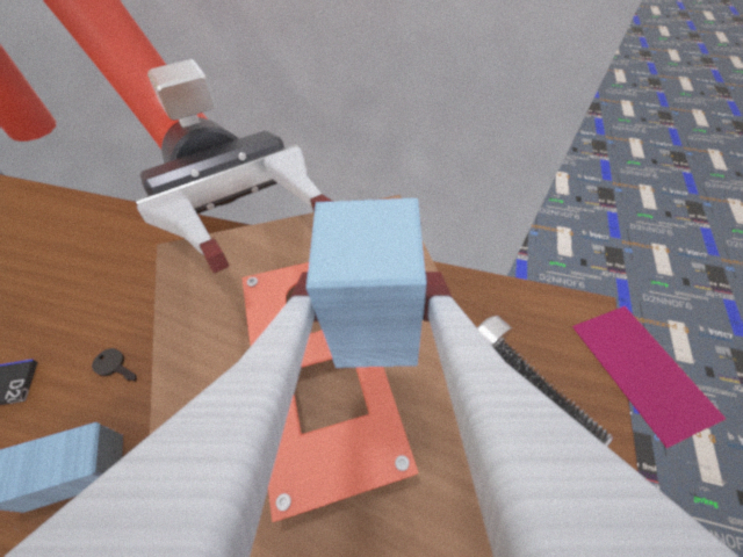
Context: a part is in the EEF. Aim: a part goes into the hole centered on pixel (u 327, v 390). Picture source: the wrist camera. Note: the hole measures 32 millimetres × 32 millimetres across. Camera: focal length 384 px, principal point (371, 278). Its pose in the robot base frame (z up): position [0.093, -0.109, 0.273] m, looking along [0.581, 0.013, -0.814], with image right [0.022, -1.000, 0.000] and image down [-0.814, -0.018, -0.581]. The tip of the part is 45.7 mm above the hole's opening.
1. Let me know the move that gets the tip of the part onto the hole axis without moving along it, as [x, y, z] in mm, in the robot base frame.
[-8.3, 22.6, 0.0]
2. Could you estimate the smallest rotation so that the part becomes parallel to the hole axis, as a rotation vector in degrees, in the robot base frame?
[3, 2, 0]
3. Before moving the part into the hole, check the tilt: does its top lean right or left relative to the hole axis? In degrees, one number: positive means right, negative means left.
-4
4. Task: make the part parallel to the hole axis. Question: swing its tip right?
no
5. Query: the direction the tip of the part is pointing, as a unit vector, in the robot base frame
[0.03, -0.06, -1.00]
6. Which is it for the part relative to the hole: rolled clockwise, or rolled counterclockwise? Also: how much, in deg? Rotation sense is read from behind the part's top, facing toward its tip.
clockwise, 16 degrees
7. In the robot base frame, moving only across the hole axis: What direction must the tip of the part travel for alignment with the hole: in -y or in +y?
+y
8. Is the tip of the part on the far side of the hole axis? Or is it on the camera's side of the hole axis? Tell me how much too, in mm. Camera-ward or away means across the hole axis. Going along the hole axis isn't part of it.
far side, 4 mm
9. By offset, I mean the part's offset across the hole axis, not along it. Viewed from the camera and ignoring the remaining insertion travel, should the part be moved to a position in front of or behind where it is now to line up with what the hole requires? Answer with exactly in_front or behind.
in_front
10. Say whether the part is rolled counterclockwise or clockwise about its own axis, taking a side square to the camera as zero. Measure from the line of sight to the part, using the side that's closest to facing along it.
clockwise
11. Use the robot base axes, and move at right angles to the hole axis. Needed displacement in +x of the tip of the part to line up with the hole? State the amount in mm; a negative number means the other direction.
-8
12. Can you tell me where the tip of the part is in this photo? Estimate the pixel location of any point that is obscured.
(376, 331)
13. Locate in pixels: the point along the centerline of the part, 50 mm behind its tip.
(367, 253)
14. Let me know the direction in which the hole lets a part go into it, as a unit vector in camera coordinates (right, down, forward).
[0.00, 0.58, 0.81]
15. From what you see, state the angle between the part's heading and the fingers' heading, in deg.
57 degrees
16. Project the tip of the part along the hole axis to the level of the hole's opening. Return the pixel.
(375, 375)
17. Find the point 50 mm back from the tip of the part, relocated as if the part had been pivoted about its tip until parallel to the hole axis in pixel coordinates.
(378, 249)
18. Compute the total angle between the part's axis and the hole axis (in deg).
4 degrees
